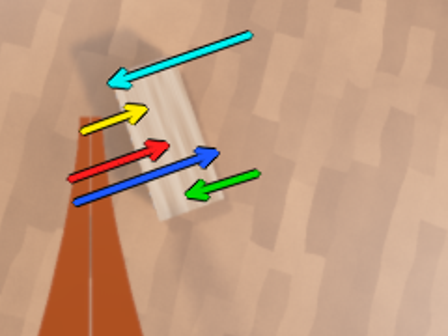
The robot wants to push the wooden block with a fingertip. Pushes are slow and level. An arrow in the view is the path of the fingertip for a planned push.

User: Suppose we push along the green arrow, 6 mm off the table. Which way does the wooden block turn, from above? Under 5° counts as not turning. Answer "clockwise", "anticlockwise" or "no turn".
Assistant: clockwise
